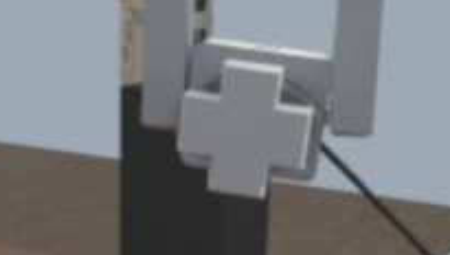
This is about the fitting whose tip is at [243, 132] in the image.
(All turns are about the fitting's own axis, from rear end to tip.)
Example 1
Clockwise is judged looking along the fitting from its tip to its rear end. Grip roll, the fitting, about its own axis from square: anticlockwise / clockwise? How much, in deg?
Clockwise, 5.7 deg
